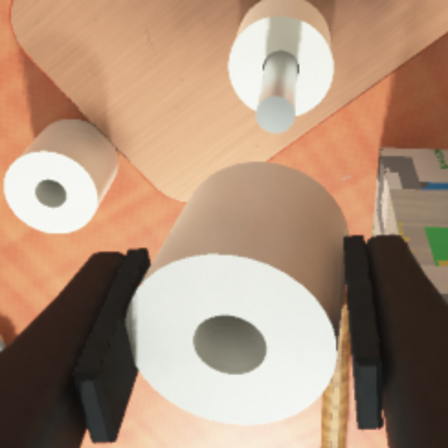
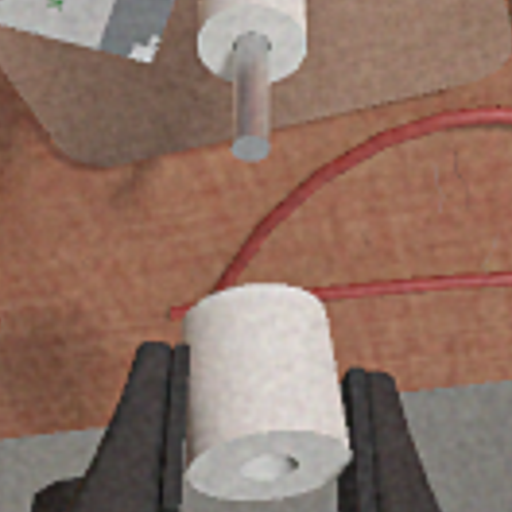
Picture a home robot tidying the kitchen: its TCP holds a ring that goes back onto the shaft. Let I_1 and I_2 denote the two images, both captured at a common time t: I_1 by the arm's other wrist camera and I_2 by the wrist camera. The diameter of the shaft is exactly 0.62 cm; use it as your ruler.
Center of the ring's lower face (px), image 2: (253,323)
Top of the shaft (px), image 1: (275,114)
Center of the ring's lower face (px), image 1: (265,237)
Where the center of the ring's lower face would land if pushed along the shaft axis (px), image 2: (254,138)
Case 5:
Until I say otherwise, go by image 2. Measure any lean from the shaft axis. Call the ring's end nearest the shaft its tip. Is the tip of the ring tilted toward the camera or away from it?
toward
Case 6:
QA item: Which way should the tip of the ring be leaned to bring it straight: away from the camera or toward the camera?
The tip should be leaned 2° away from the camera.
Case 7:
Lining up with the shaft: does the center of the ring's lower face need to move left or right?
Left
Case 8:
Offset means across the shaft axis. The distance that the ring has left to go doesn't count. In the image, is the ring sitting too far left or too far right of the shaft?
Right
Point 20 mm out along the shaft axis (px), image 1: (268,168)
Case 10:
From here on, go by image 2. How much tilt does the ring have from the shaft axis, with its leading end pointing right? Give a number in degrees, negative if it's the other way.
-6
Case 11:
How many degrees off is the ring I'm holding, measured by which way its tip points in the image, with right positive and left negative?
-6°
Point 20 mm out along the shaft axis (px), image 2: (249,252)
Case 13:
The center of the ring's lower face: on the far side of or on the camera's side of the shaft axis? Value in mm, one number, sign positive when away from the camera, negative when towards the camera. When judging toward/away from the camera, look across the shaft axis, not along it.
-2.6
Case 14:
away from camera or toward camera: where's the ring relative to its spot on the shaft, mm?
toward camera, 2.6 mm
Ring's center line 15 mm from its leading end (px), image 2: (265,432)
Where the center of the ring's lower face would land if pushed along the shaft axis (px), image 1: (277,130)
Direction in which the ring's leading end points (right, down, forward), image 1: [0.11, -0.46, 0.88]
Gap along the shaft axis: 33.2 mm
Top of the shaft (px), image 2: (250,148)
